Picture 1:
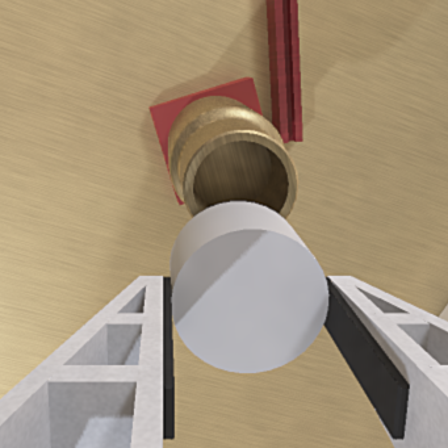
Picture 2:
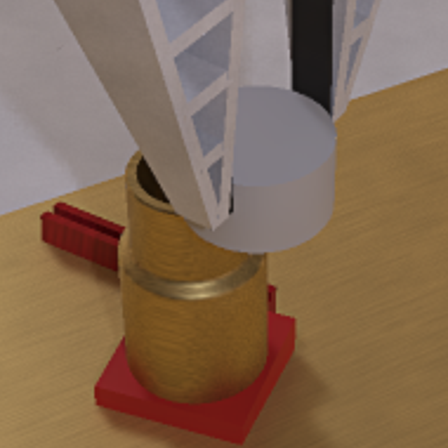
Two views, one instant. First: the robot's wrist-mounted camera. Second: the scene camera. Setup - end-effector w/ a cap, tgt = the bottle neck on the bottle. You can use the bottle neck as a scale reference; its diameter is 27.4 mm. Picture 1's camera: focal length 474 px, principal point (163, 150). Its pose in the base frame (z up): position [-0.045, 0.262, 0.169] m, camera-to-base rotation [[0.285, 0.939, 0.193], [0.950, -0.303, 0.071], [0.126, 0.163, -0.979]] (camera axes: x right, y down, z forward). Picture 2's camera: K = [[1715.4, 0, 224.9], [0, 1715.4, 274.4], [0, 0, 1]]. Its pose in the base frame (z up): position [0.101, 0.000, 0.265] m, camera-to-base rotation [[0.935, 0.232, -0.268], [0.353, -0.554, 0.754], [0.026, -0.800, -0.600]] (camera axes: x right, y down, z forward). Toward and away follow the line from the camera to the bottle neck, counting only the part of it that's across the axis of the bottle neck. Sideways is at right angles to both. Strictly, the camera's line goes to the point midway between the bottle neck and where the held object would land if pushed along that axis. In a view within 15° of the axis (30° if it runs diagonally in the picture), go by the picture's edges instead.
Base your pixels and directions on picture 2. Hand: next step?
Shift the cap 14 mm left and 12 mm to the far side. Then slide it straight on.
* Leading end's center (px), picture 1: (236, 264)
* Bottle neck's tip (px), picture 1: (240, 187)
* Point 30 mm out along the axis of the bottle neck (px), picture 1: (268, 235)
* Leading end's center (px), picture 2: (257, 201)
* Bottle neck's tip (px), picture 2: (188, 171)
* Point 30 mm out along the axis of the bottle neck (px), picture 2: (183, 57)
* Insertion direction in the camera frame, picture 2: [0.02, 0.72, 0.69]
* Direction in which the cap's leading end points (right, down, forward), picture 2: [0.02, 0.72, 0.69]
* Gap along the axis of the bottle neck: 2 mm
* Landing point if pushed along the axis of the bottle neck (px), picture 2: (257, 207)
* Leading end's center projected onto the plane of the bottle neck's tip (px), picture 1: (235, 262)
